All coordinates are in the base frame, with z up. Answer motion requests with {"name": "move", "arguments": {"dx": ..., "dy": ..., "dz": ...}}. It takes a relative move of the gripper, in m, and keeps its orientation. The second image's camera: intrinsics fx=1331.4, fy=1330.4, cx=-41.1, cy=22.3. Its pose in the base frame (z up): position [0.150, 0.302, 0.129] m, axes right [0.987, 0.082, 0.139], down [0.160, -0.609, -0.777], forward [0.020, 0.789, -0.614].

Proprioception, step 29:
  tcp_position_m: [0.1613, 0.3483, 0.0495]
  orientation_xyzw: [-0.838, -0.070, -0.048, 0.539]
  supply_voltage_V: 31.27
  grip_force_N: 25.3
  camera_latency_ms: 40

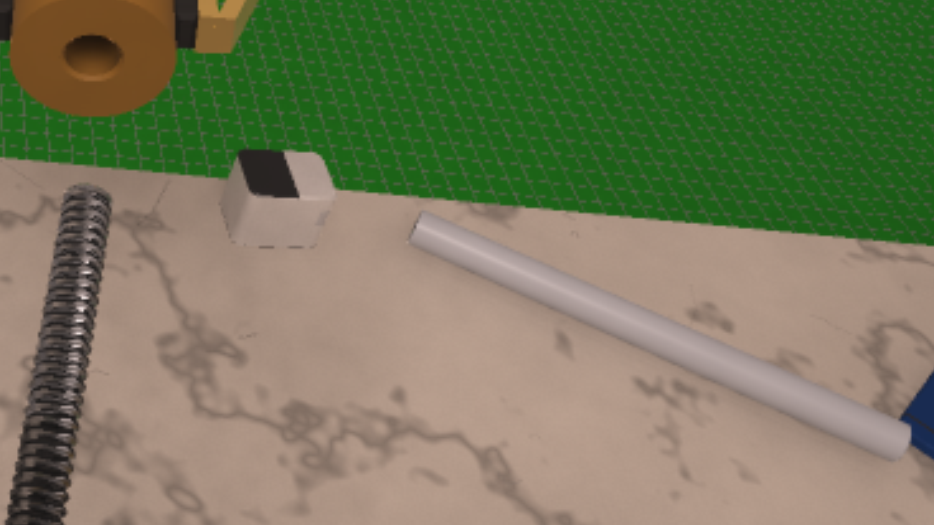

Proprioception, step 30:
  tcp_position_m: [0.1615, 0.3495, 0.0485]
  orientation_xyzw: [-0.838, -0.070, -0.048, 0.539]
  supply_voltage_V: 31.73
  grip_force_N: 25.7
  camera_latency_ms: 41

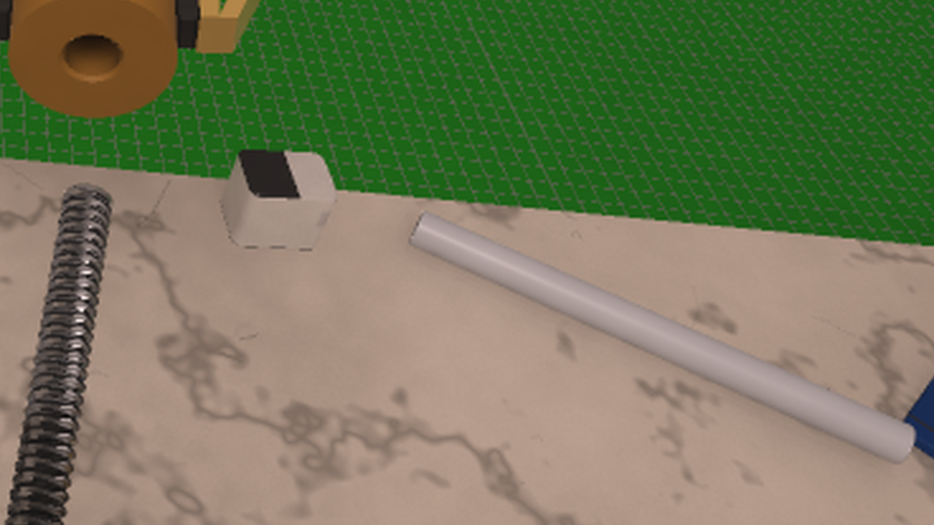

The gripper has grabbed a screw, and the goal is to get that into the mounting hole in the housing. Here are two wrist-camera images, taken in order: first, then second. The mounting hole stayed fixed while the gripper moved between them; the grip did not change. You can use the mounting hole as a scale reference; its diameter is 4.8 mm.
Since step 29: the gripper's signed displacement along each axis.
[0.0002, 0.0012, -0.0010]

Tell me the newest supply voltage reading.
31.73 V

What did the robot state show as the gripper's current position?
[0.1615, 0.3495, 0.0485]

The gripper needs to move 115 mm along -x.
{"name": "move", "arguments": {"dx": -0.1150, "dy": 0.0000, "dz": 0.0000}}
